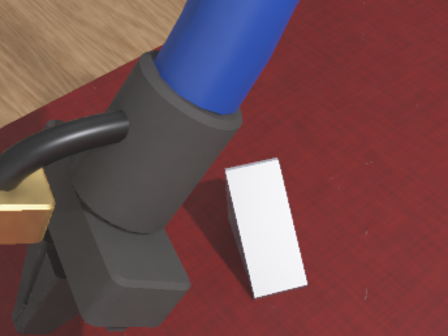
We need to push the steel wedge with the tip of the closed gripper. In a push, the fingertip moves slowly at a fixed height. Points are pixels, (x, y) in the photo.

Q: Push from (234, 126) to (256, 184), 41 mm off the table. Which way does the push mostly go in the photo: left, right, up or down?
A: down

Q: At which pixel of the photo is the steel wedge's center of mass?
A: (261, 223)

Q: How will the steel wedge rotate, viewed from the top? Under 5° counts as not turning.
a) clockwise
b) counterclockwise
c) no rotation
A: c
